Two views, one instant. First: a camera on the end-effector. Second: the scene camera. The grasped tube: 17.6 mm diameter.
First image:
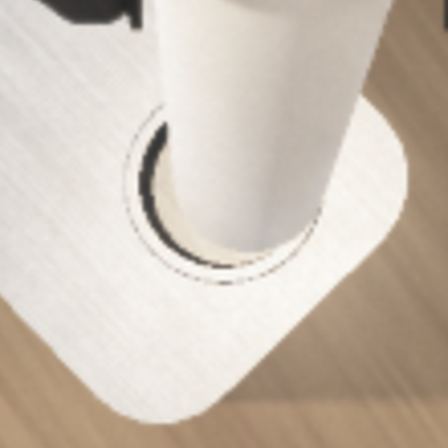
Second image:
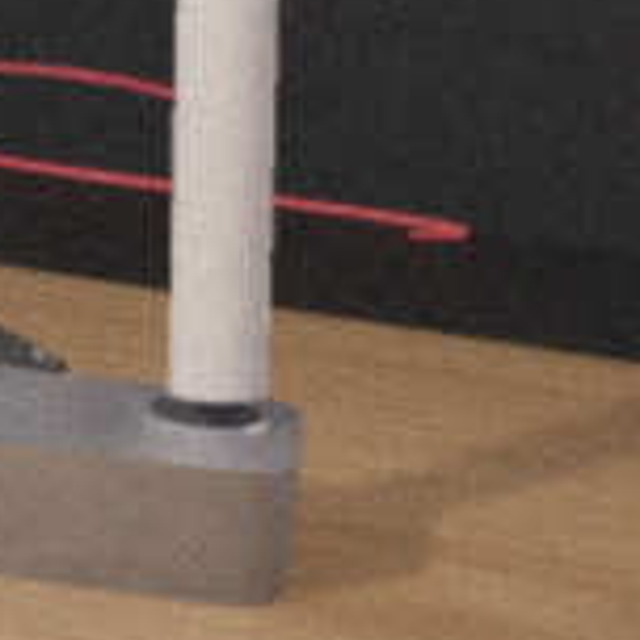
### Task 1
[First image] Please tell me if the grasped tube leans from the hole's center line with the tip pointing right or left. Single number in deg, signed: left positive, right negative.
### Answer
2
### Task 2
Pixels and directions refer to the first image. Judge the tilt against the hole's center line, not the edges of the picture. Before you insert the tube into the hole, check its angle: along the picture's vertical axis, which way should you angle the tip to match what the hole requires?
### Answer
Up
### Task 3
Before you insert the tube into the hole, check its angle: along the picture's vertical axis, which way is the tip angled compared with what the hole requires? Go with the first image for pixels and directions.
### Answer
Down
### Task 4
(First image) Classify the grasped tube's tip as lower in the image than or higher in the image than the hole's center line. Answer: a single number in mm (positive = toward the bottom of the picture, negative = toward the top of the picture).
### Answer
-0.6
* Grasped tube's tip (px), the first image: (250, 176)
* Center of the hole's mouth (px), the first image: (224, 182)
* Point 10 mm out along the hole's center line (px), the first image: (220, 180)
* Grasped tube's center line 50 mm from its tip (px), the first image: (261, 77)
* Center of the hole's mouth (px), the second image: (205, 411)
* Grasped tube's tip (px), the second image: (218, 393)
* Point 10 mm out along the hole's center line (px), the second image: (210, 360)
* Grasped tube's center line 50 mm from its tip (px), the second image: (224, 125)
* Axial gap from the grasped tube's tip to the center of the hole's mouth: 2.9 mm
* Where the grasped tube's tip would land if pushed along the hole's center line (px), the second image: (216, 408)
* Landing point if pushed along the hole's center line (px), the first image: (251, 177)
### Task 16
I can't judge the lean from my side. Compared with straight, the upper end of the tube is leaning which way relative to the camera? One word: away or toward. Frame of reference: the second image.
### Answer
away
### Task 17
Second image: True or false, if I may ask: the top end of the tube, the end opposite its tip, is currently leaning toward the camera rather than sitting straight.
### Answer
False
